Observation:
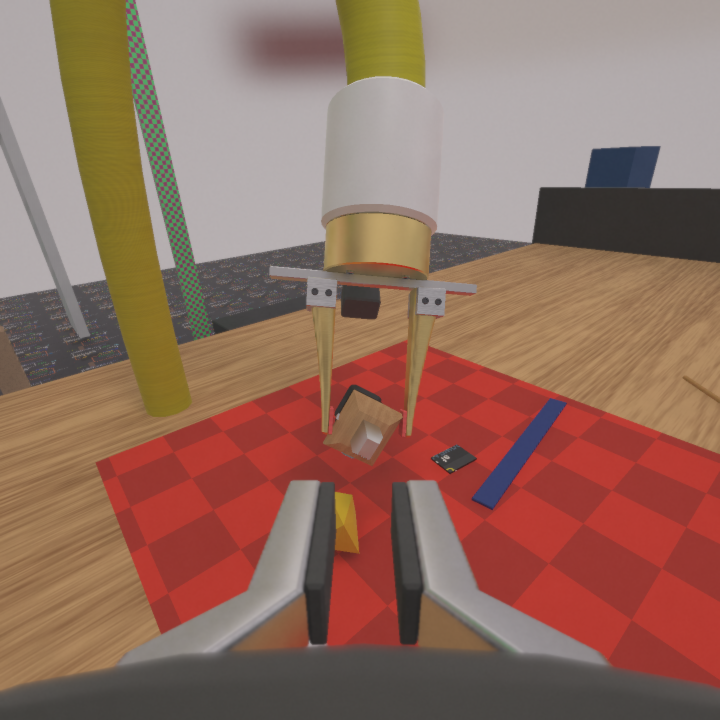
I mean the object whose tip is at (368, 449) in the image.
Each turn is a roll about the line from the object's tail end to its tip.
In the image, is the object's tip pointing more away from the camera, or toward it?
Toward
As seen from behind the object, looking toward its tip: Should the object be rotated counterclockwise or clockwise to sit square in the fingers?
Clockwise
